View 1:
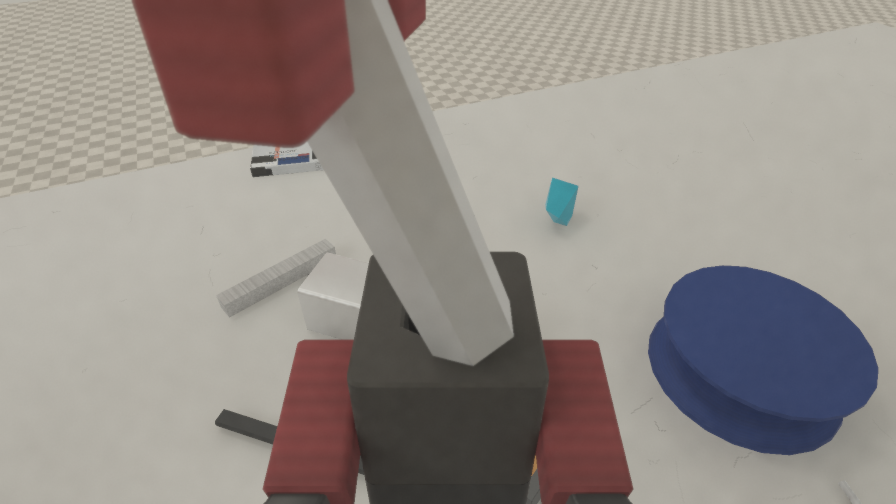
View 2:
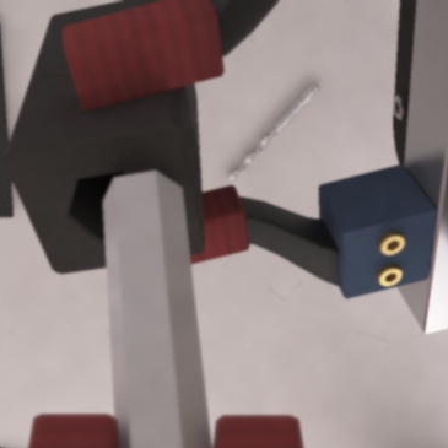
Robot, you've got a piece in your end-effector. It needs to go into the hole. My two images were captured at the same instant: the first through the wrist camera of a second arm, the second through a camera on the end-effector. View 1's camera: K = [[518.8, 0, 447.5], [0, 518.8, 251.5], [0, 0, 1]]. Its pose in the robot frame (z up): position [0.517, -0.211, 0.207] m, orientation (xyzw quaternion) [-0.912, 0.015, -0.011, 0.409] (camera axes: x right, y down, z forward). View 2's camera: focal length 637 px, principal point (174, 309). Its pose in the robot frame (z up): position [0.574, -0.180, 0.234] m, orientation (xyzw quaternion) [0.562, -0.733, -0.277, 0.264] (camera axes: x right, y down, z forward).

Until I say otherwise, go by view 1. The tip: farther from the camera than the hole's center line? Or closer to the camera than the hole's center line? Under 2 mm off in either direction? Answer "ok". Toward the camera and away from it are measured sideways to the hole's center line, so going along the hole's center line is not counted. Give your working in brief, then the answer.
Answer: View 1: tip at (471, 327), hole at (447, 307)
View 2: tip at (142, 194), hole at (110, 208)
Let g be the gap along the axis, d the offset away from view 1's camera, and s the offset to the right in view 1
s ≈ 3.1 mm
In view 1 it looks -2.5 mm out along the axis: 0.73 g + 0.69 d - 0.02 s = -2.5
In view 2 it looks 4.3 mm across the axis (right is positive): -0.95 d - 0.32 s = 4.3
Solving: g = 1.9 mm, d = -5.6 mm
Final answer: Closer
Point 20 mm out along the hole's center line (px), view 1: (447, 176)
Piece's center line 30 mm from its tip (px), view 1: (365, 111)
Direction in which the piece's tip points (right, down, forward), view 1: [0.34, 0.73, 0.59]
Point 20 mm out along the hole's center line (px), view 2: (99, 302)
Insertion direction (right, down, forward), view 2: [0.00, -0.72, 0.69]
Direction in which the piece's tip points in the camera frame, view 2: [-0.09, -0.91, 0.41]
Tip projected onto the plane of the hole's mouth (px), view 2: (142, 186)
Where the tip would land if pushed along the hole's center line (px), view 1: (471, 339)
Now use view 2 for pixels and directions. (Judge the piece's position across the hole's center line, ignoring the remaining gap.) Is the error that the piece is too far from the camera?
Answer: No
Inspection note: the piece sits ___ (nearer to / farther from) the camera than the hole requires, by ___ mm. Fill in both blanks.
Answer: Nearer to, 4.6 mm
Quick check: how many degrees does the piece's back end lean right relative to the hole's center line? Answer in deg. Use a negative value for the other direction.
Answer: 7
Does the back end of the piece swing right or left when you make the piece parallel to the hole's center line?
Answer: Left
